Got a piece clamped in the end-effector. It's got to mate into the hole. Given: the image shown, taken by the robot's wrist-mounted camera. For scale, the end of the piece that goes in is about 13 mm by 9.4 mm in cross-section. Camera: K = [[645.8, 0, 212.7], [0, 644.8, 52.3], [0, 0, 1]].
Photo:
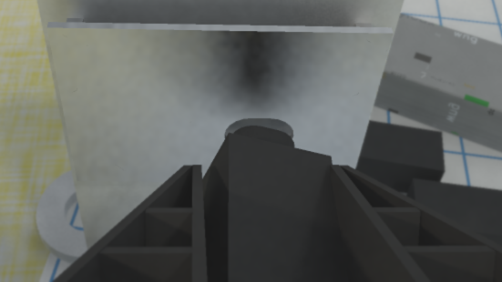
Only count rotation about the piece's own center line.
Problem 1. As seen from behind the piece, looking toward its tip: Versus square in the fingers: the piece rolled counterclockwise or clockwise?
clockwise
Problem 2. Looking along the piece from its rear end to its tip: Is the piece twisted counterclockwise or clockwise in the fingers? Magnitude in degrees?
17° clockwise
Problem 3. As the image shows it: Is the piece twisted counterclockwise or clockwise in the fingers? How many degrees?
17° clockwise
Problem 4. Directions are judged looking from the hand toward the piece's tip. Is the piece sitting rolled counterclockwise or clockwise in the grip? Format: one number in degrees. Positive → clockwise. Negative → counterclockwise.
+17
